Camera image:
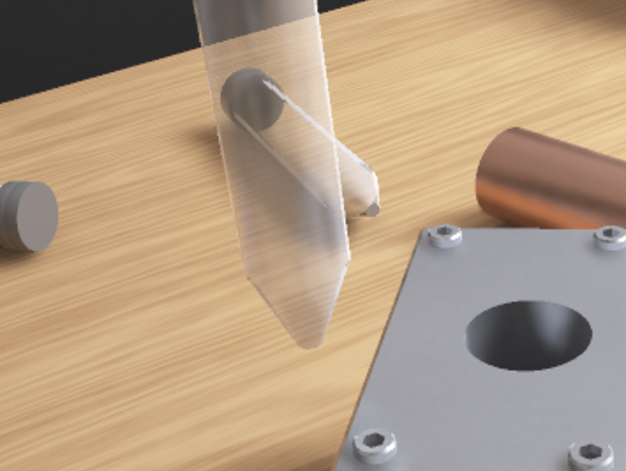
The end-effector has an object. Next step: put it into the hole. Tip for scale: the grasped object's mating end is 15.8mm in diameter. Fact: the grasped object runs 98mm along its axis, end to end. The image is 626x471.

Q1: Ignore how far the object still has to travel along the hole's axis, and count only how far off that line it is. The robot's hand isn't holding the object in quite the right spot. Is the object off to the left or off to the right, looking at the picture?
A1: It's off to the left.

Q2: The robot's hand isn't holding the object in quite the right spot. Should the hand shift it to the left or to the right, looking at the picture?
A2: It should shift it to the right.
